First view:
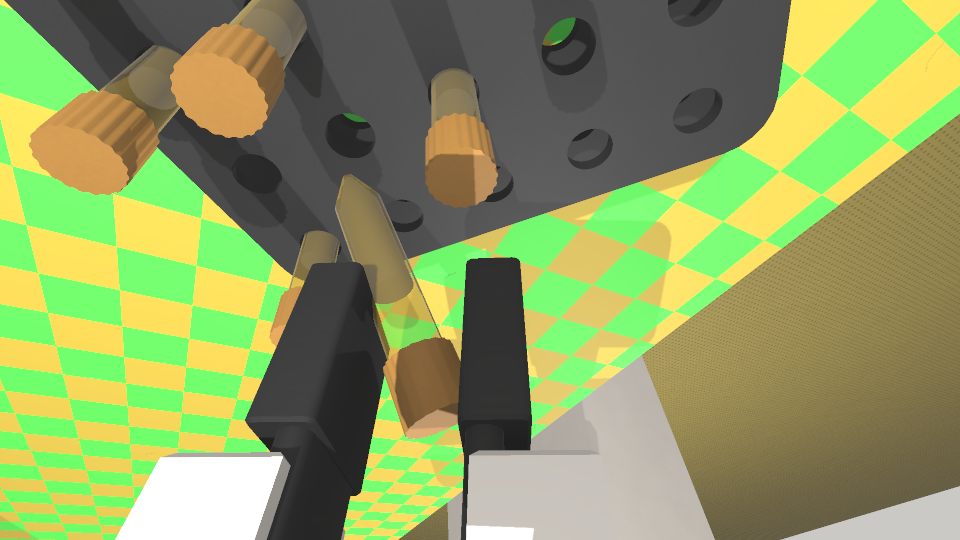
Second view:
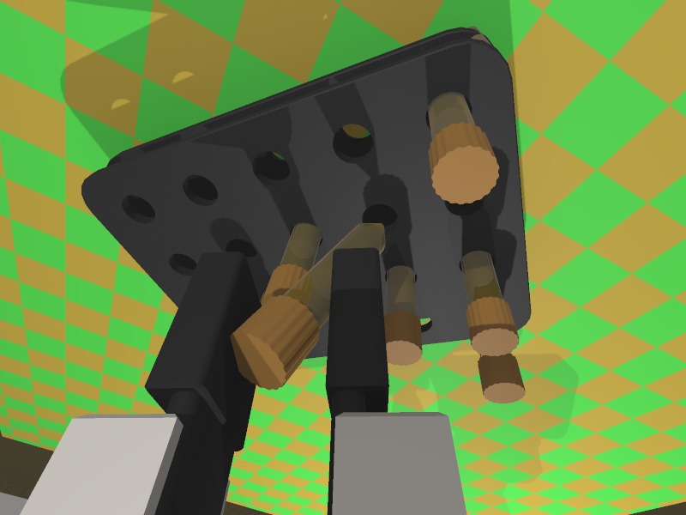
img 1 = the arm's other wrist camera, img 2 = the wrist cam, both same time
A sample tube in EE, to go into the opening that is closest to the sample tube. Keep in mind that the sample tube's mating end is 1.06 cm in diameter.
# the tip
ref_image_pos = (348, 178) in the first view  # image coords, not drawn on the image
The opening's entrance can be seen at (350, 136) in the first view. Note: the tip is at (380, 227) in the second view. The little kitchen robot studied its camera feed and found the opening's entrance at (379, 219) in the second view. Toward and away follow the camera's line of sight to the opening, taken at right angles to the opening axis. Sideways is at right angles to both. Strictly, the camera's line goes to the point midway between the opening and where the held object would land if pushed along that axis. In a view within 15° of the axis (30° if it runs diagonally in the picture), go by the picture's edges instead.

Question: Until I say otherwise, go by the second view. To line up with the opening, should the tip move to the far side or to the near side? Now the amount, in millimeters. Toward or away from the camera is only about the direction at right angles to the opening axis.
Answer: far side, 5 mm
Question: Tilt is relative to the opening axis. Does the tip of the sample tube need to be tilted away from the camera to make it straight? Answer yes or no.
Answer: no
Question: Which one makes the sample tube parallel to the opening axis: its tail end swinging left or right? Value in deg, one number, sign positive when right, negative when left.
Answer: 19
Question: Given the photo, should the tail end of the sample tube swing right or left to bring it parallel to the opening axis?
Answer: right
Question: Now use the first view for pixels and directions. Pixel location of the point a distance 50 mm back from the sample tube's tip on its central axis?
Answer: (418, 357)
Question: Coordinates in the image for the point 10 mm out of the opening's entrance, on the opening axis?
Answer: (345, 158)
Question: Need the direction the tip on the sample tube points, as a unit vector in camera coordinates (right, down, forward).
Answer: [-0.41, -0.76, 0.51]
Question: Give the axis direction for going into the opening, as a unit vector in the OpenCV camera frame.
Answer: [-0.08, -0.72, 0.69]
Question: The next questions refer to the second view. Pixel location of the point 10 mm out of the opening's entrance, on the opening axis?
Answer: (378, 237)
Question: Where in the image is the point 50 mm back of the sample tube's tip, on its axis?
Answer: (291, 322)
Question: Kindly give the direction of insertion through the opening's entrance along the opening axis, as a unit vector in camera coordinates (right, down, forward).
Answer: [0.12, -0.65, 0.75]
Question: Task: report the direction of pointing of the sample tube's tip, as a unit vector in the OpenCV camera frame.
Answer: [0.44, -0.46, 0.77]
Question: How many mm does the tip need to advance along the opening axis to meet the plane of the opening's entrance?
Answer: 11 mm
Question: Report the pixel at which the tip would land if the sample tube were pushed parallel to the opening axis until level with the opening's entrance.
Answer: (381, 207)
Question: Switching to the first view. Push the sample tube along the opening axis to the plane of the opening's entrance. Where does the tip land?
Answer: (353, 153)
